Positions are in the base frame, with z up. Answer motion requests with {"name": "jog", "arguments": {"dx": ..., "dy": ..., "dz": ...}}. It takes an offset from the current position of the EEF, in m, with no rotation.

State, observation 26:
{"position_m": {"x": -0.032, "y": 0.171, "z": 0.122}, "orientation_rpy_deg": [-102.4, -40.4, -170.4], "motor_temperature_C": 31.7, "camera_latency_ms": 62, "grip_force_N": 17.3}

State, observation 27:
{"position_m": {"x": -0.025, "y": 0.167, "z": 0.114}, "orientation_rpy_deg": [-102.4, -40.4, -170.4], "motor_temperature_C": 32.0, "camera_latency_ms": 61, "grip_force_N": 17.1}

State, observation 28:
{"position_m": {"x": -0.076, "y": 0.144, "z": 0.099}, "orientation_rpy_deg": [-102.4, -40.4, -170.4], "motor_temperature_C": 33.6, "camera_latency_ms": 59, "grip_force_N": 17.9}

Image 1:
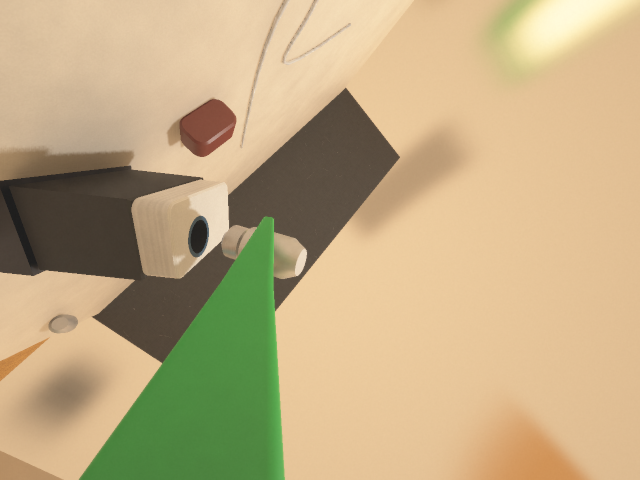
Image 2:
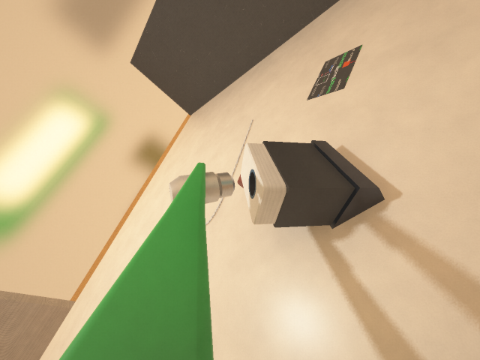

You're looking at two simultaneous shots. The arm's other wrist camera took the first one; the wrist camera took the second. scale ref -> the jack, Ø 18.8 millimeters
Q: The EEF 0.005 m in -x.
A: {"name": "jog", "arguments": {"dx": -0.005, "dy": 0.000, "dz": 0.000}}
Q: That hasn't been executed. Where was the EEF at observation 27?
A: {"x": -0.025, "y": 0.167, "z": 0.114}
